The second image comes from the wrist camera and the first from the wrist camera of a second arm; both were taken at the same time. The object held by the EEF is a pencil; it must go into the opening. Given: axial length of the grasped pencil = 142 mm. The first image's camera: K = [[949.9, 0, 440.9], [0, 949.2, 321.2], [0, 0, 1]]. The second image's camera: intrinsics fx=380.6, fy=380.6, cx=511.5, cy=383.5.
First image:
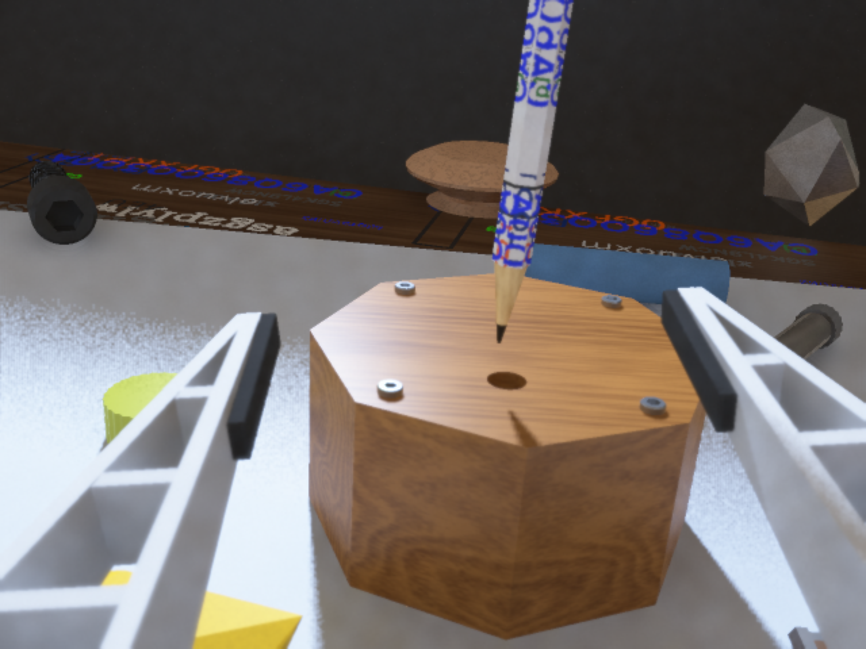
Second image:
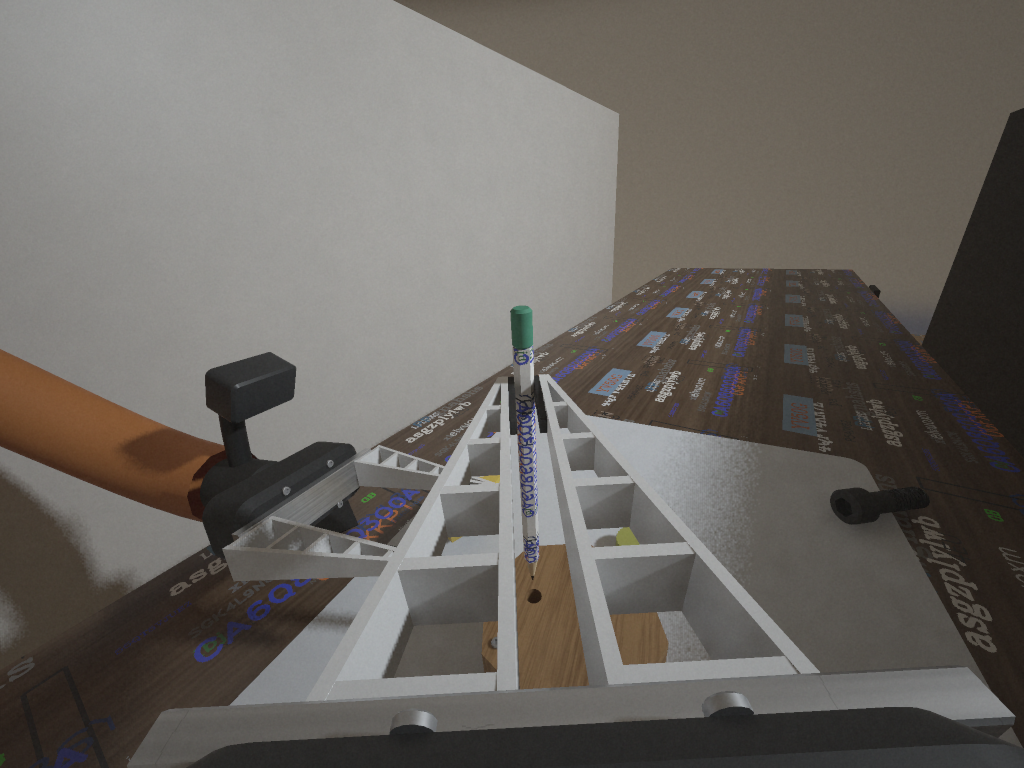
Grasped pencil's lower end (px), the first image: (498, 342)
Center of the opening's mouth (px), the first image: (506, 380)
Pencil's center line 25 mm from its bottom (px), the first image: (517, 222)
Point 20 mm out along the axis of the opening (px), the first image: (515, 289)
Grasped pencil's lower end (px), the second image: (532, 579)
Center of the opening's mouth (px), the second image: (533, 596)
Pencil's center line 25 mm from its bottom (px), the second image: (531, 545)
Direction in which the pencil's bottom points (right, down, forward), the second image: [0.05, 0.89, 0.46]
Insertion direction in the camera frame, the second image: [0.06, 0.91, 0.40]
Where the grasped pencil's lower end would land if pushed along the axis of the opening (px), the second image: (533, 591)
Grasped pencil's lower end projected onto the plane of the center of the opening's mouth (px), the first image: (495, 382)
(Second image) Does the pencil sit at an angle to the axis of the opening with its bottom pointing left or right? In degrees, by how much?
0.6° left
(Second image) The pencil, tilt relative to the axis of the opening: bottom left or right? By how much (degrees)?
0.6° left
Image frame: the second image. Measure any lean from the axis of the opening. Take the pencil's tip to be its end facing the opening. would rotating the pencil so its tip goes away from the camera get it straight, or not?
no
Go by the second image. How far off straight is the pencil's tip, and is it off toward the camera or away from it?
3.7°, away from the camera
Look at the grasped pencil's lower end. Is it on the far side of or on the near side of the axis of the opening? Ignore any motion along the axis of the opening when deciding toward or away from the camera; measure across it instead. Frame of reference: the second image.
Far side
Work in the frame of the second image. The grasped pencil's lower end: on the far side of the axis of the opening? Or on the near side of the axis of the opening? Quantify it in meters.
0.0026 m to the far side
